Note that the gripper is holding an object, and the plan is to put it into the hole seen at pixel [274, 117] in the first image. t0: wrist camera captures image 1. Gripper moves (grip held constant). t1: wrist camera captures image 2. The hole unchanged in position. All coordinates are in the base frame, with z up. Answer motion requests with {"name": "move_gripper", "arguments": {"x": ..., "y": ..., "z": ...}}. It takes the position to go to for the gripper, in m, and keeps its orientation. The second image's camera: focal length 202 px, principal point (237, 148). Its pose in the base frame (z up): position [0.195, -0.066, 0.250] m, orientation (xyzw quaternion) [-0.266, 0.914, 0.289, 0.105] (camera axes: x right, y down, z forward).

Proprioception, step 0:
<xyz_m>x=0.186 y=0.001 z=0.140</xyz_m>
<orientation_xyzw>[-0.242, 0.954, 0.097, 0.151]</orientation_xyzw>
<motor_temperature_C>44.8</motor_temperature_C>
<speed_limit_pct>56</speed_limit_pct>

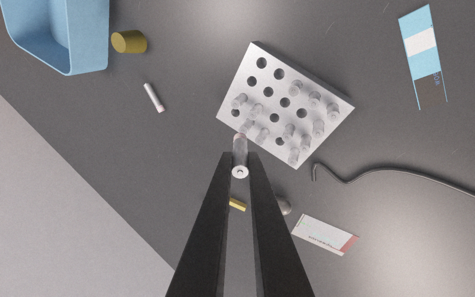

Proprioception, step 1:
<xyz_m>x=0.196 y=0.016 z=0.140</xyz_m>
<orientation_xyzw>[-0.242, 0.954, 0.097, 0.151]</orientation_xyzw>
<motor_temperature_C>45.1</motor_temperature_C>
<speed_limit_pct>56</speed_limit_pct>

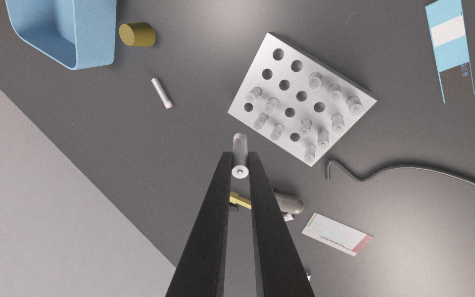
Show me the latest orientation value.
[-0.242, 0.954, 0.097, 0.151]
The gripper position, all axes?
x=0.196 y=0.016 z=0.140
